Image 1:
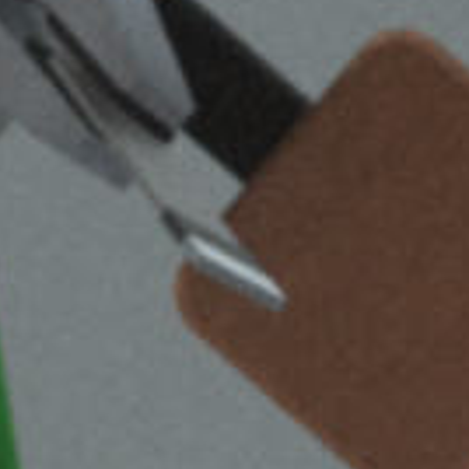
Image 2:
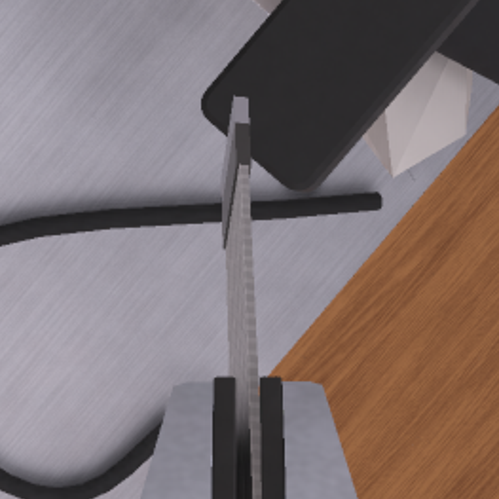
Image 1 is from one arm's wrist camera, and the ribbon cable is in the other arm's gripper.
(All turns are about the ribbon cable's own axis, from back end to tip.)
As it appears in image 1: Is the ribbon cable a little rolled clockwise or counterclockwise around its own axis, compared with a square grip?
counterclockwise
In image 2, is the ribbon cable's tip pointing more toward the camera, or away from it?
away
